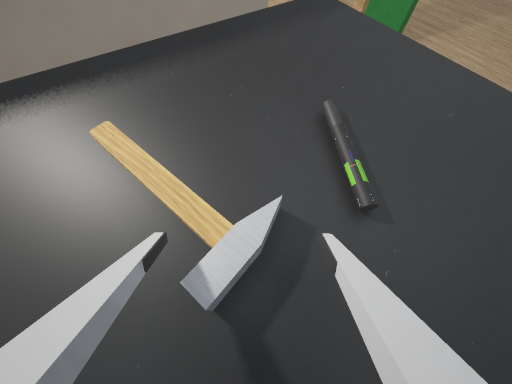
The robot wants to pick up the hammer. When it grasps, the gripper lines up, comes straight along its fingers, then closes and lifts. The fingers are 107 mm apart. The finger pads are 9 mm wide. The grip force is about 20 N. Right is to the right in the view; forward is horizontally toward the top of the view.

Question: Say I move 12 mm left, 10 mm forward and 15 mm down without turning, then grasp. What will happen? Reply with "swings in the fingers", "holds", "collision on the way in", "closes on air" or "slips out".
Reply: slips out
